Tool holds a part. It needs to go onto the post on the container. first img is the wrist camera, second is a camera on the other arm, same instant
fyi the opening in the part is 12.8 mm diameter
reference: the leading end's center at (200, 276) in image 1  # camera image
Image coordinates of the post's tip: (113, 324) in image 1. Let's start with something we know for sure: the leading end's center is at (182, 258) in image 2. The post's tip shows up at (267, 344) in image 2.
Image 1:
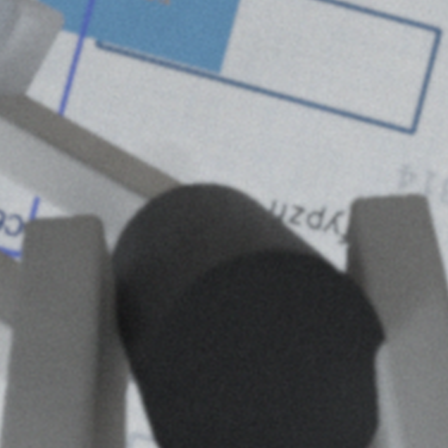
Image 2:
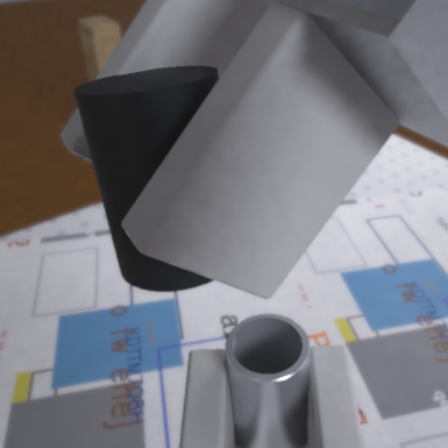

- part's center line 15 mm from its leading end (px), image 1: (238, 333)
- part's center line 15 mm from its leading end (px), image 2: (161, 152)
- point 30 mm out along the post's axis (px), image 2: (260, 162)
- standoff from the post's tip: 13.2 mm
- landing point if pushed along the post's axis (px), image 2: (193, 324)
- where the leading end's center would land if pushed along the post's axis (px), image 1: (202, 243)

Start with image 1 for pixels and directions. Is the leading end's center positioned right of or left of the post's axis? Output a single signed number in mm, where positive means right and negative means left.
8.9

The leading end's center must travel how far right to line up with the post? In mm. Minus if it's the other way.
-8.9

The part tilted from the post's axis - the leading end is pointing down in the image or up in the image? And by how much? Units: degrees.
2° up

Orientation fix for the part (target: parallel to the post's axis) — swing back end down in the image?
no

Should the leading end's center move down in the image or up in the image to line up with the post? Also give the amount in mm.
7.8 mm down

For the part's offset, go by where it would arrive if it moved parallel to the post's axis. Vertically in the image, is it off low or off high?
High

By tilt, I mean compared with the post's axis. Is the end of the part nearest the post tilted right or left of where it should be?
left

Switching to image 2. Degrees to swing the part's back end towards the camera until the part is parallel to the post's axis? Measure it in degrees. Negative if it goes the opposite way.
12

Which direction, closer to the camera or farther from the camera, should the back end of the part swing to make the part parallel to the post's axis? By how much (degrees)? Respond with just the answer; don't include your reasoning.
12° closer
